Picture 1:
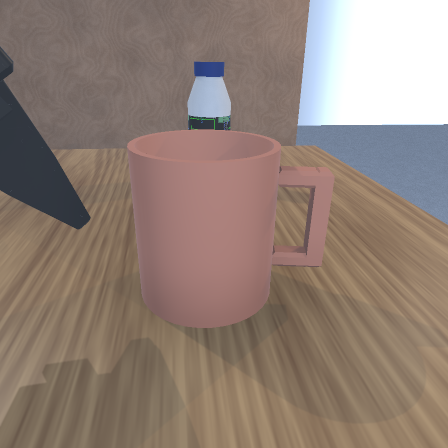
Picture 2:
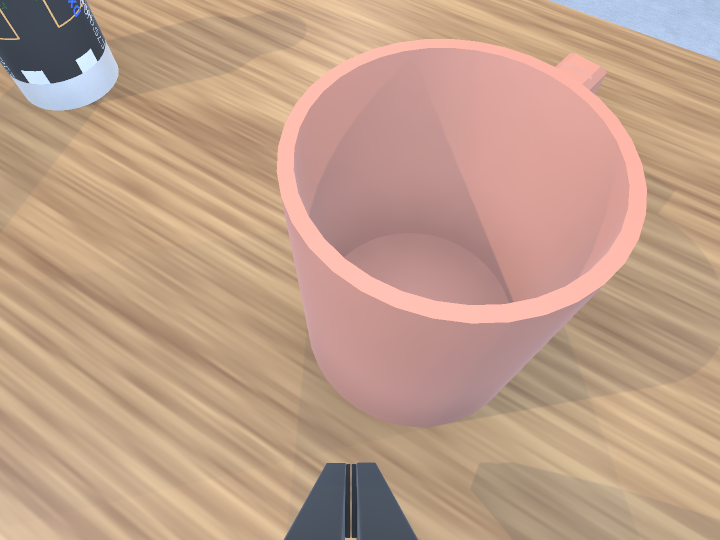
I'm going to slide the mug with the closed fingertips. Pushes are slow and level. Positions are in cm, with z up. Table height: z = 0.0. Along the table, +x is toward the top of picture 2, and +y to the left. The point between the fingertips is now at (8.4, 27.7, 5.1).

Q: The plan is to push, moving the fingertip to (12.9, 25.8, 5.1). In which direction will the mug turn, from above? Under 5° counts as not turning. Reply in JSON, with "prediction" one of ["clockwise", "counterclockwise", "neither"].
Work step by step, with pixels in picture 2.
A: The push goes from (351, 479) to (424, 293).
In picture 2, it goes mostly up.
The center of mass is at (439, 256). Projected to the push's height, it's at (448, 230).
The push's line passes through the center of mass.
Pushing up, through the center of mass, slides it with almost no turn.
Answer: {"prediction": "neither"}

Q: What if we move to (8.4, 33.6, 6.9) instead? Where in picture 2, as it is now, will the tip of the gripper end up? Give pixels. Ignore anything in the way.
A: (23, 467)
